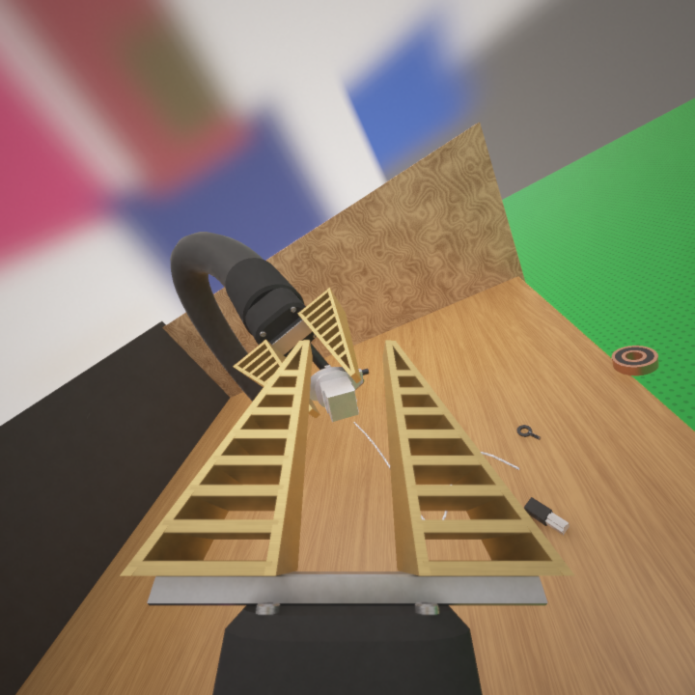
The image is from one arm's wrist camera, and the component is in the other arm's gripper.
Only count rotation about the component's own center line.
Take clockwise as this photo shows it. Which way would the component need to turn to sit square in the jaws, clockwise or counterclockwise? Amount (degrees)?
counterclockwise, 27 degrees
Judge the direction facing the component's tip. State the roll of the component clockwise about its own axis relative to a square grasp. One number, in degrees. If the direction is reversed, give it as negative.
27
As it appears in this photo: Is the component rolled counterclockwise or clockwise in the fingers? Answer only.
clockwise
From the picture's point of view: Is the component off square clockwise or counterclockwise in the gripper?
clockwise
